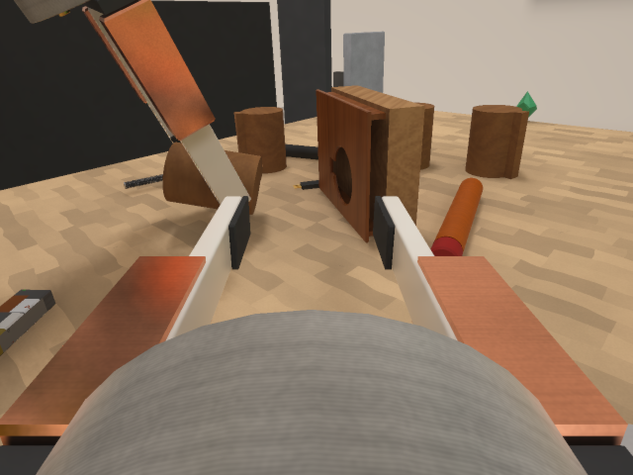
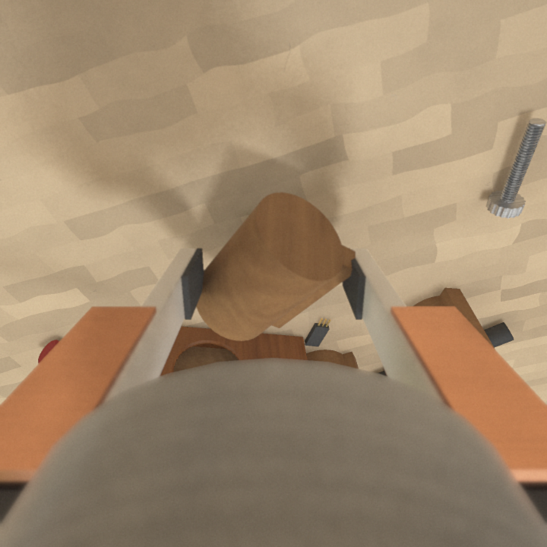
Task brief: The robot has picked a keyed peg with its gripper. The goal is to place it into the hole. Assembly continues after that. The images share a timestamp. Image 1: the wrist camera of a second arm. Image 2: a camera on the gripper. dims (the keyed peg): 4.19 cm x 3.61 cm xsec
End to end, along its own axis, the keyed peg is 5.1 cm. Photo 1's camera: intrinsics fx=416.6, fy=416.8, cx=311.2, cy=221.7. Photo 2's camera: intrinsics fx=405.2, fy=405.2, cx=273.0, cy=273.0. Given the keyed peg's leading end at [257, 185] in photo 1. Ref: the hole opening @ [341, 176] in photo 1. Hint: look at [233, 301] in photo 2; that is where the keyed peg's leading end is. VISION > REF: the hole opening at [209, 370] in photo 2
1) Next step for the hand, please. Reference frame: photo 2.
Swing the keyed peg's tail end 18° to the left and 8° away from the viewer, pivoting on its leading end. Roll it 6° anticlockwise, as seen from its tail end. Move the keyed peg 1.9 mm to the left and 0.6 mm toward the viewer. Then push it straight in.
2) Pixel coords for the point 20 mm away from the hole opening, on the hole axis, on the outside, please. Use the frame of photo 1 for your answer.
[311, 179]
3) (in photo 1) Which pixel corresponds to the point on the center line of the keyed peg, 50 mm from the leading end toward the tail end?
[175, 172]
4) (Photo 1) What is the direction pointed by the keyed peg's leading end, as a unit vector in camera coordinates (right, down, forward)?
[0.99, 0.16, 0.05]
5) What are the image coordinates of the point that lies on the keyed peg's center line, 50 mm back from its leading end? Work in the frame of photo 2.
[299, 236]
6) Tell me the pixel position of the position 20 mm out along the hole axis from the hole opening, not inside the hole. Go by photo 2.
[216, 347]
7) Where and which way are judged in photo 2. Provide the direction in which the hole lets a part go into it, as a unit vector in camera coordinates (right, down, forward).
[-0.25, 0.71, 0.66]
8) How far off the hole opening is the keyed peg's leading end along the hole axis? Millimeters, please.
54.0 mm
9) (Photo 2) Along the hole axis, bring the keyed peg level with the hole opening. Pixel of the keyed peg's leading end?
[213, 370]
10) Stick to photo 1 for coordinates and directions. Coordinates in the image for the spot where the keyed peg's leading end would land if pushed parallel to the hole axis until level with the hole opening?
[340, 175]
